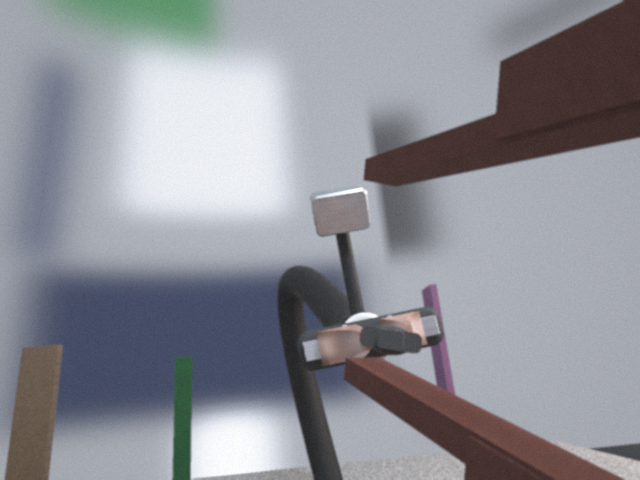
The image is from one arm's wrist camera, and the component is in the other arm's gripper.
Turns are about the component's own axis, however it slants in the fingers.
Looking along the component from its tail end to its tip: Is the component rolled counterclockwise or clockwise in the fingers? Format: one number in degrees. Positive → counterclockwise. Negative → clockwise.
19
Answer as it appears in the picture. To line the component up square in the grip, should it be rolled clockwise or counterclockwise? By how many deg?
Counterclockwise, 19°
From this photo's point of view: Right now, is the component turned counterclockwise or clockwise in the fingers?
Clockwise
